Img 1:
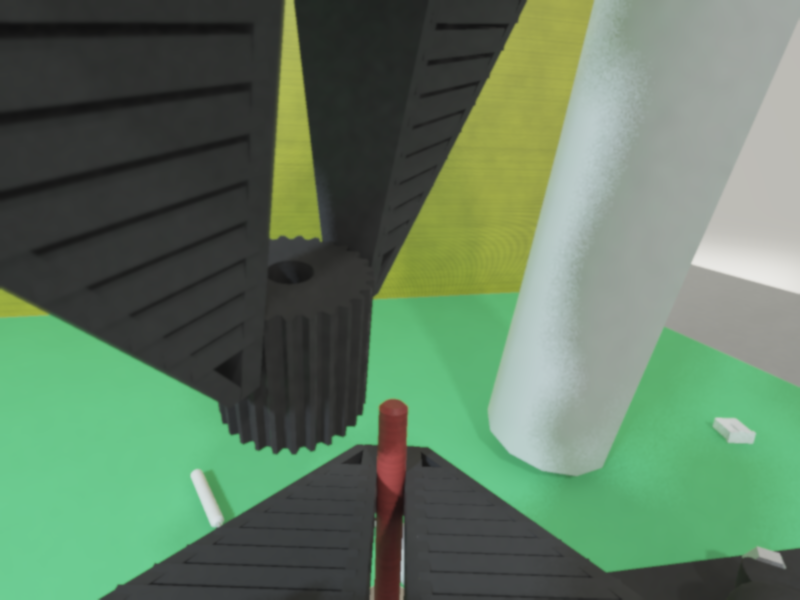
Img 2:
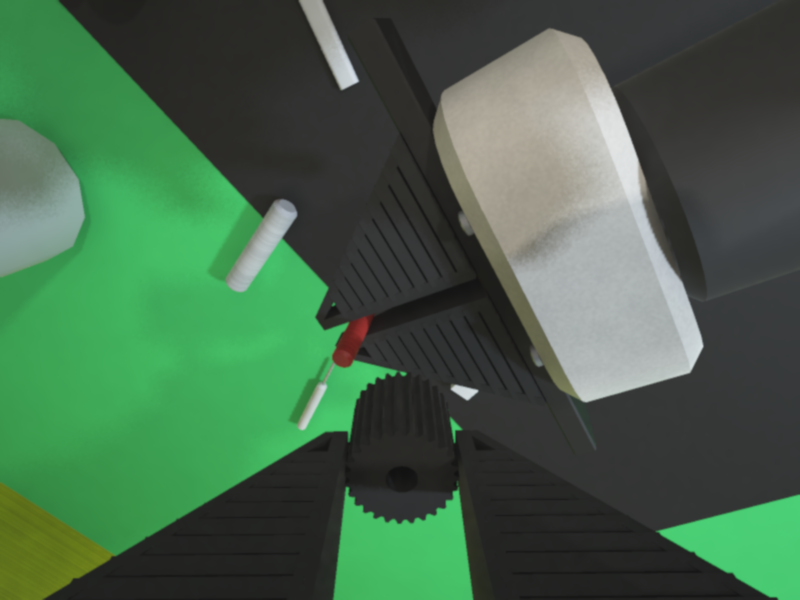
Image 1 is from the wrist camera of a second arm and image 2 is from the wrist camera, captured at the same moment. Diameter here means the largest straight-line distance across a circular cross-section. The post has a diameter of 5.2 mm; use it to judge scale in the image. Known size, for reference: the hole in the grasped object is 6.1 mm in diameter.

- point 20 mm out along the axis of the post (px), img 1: (397, 291)

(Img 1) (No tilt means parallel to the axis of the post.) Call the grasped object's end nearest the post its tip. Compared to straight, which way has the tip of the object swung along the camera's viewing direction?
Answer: Away from the camera
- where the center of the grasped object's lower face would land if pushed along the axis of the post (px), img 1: (295, 429)
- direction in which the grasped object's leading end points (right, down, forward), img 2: [0.00, -0.35, 0.94]

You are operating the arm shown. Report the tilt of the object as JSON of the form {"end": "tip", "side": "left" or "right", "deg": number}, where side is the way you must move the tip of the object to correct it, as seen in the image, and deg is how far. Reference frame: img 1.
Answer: {"end": "tip", "side": "right", "deg": 2}
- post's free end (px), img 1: (393, 403)
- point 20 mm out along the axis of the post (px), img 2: (311, 422)
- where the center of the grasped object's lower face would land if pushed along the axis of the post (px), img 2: (405, 396)

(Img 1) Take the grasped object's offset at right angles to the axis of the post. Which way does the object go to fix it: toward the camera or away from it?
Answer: Away from the camera, 7 mm.

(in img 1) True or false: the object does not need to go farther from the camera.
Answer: False
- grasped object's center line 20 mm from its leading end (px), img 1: (290, 283)
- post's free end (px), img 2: (341, 361)
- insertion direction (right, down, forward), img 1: [-0.03, 0.96, 0.29]
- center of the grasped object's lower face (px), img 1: (294, 397)
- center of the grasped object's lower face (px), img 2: (401, 413)
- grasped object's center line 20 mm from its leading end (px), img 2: (401, 473)
